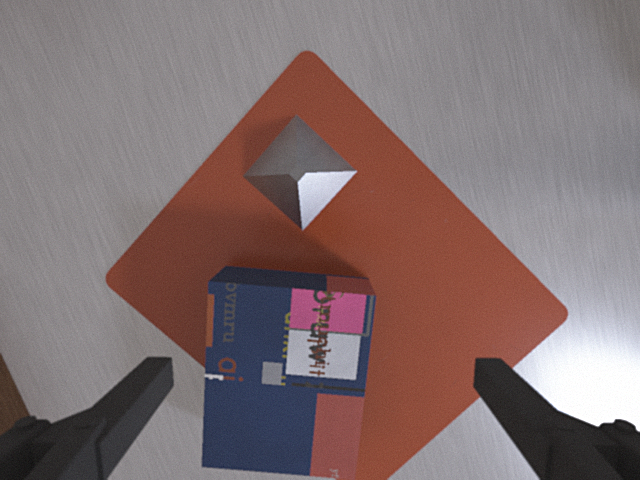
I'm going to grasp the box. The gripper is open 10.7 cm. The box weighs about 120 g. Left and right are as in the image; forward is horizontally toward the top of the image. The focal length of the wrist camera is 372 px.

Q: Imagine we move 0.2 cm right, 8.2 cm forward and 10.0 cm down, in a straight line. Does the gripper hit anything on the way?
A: No
